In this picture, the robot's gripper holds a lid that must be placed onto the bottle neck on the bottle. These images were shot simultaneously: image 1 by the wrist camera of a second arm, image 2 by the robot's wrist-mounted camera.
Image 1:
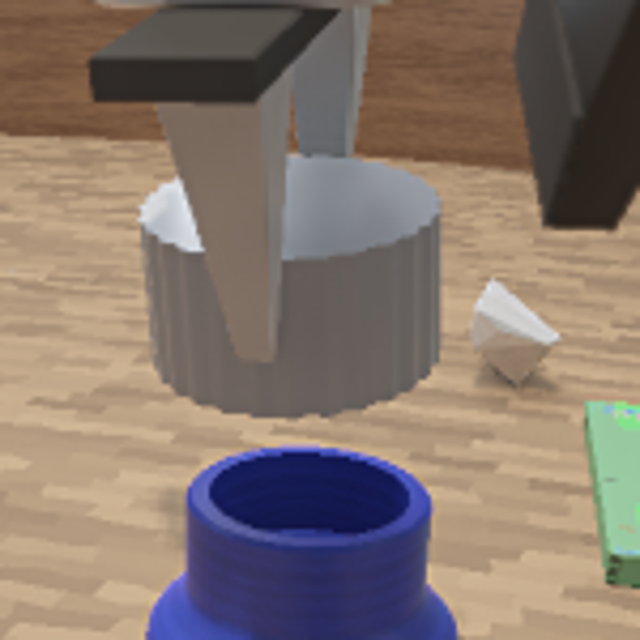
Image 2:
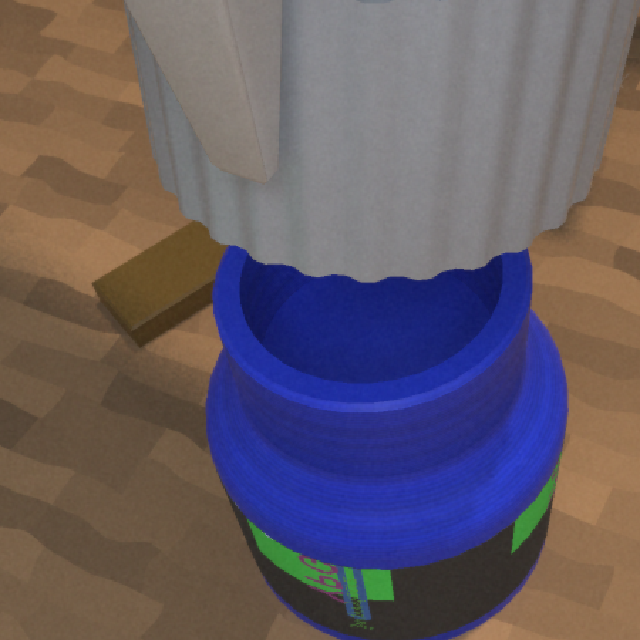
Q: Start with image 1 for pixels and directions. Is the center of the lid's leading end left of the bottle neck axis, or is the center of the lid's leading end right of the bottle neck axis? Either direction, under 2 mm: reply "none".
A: left
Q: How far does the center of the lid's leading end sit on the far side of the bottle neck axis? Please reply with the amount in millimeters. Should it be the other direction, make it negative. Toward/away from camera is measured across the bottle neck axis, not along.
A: 2
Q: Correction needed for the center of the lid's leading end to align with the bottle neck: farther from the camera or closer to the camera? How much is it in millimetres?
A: closer, 2 mm
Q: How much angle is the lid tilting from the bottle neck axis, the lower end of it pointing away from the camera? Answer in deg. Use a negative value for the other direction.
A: 7.5
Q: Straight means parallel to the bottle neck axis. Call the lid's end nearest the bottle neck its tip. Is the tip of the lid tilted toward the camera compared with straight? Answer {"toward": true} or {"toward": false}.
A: {"toward": false}
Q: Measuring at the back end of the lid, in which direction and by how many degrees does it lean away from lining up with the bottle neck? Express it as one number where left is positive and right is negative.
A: +3.8°
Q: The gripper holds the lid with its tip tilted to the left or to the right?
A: The tip is tilted to the right.
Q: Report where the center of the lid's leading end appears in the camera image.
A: (296, 349)
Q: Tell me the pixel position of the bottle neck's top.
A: (309, 492)
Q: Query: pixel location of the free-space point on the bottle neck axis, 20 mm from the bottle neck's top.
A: (314, 386)
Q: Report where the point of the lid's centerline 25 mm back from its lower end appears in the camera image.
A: (290, 212)
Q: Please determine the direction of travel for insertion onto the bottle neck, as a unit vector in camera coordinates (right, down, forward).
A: [-0.01, 0.90, 0.43]
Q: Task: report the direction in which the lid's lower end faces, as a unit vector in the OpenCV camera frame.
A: [0.06, 0.84, 0.54]
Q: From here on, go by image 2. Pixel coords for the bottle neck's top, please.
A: (369, 275)
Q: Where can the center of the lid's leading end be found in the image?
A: (375, 129)
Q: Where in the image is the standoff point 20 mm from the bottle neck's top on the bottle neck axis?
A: (355, 158)
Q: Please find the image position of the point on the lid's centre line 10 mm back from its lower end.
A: (378, 41)
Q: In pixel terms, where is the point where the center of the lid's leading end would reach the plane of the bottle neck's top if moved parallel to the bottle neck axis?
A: (389, 288)
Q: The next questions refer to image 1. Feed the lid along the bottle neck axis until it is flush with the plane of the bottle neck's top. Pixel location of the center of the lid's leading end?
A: (291, 487)
